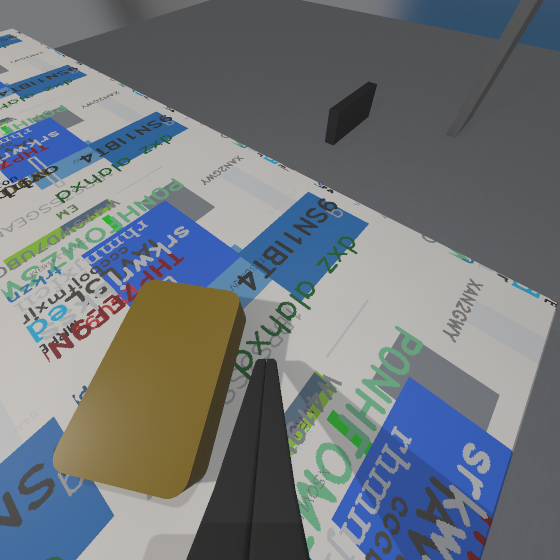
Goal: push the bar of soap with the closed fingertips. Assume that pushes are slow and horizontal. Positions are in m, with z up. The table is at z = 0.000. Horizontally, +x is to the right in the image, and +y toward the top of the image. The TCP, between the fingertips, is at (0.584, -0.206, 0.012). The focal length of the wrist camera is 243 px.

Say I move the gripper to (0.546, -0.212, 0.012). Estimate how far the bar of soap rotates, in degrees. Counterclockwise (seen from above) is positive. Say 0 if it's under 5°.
0
